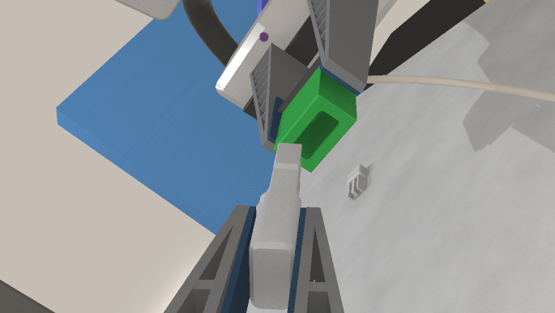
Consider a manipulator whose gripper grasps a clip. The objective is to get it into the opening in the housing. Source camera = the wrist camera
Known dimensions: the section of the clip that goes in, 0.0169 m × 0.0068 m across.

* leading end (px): (289, 164)
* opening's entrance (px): (314, 135)
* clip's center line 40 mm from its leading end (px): (273, 267)
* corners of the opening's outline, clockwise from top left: (321, 109), (341, 122), (308, 160), (288, 148)
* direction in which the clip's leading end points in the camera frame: [-0.02, -0.51, 0.86]
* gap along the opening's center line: 11.9 mm
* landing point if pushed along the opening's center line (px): (293, 144)
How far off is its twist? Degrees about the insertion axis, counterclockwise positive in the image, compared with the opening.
+32
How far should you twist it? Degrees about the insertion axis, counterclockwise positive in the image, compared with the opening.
-32
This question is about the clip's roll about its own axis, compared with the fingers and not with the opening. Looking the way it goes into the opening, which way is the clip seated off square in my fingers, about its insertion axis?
Clockwise
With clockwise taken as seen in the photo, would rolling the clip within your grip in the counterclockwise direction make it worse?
No
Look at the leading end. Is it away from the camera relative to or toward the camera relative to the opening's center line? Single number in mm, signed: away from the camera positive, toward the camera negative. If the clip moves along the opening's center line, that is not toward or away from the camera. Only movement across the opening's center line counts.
4.1
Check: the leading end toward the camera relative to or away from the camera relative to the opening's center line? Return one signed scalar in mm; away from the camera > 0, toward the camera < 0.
4.1
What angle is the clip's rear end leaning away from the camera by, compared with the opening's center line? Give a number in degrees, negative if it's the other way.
1
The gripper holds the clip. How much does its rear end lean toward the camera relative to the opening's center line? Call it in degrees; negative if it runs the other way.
-1
